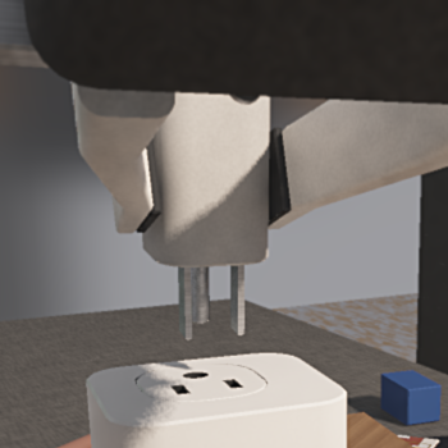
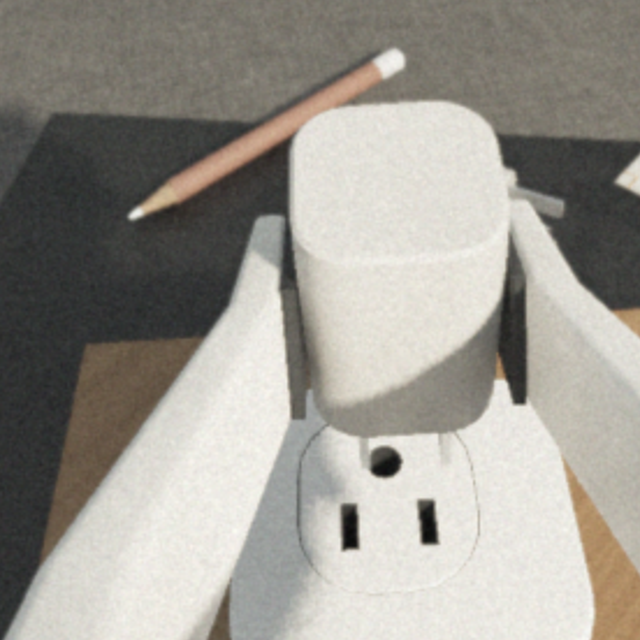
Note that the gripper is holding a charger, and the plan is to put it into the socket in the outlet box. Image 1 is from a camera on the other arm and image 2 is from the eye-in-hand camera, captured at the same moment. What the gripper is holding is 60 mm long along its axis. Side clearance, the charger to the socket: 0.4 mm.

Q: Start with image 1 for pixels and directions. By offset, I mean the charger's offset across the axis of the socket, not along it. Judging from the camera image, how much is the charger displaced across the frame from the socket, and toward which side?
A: 2 mm toward the right

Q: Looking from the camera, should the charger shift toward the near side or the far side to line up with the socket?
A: Near side

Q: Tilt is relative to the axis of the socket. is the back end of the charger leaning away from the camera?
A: no

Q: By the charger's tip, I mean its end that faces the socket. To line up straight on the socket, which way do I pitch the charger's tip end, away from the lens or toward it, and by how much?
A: Toward the lens, 5°

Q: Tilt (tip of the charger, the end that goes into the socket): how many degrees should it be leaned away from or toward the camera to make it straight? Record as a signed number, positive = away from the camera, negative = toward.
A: -5°
